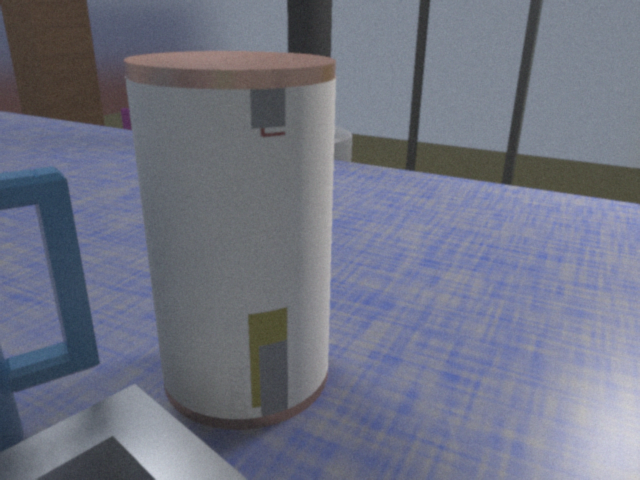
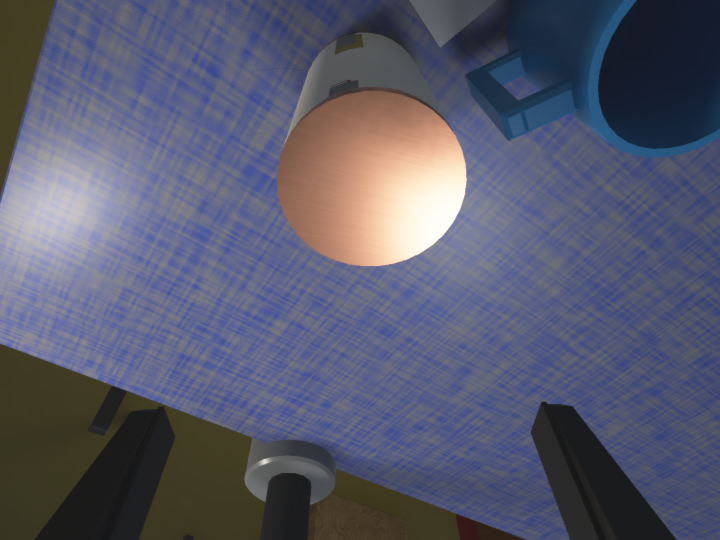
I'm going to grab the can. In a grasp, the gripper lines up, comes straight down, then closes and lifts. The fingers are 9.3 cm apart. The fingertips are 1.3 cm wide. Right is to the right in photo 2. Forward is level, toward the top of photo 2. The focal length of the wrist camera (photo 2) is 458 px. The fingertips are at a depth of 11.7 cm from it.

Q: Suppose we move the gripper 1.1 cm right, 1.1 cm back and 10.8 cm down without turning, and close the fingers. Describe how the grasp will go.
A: It slips out as the fingers close.

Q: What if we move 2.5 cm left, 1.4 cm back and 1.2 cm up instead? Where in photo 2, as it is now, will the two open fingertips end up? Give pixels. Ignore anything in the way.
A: (66, 498) and (439, 493)

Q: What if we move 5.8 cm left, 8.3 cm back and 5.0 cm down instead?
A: (119, 444) and (328, 441)
